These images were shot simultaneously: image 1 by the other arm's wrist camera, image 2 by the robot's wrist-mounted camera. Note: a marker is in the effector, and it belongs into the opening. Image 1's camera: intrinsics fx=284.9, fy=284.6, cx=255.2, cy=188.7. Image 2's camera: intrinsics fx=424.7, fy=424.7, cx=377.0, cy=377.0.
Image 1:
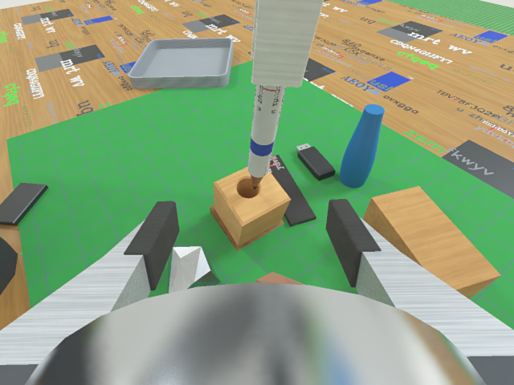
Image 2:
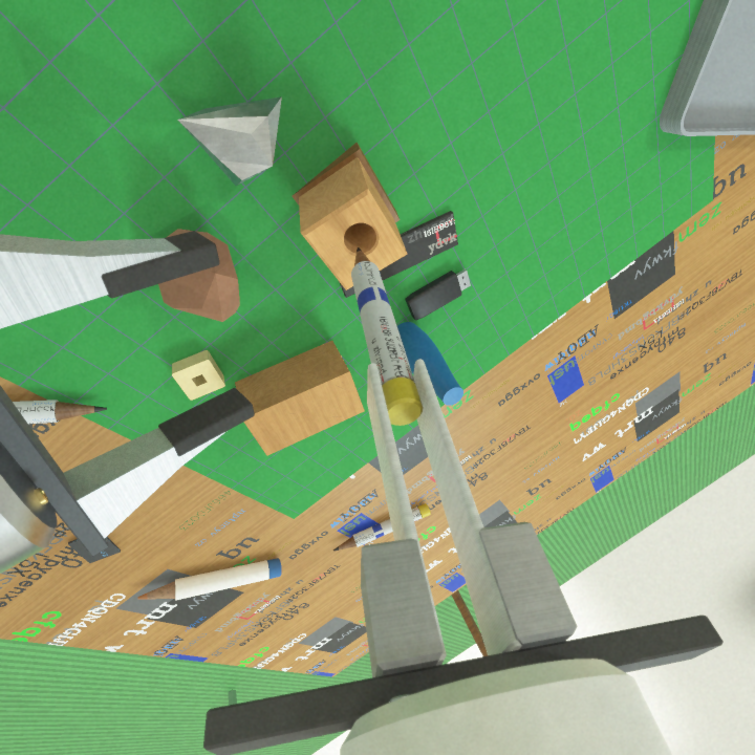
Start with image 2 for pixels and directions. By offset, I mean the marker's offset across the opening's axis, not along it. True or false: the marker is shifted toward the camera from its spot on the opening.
False

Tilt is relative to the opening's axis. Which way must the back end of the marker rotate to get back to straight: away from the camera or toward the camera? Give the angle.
Away from the camera, 1.6°

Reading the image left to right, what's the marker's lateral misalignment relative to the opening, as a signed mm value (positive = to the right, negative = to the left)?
-2.2 mm
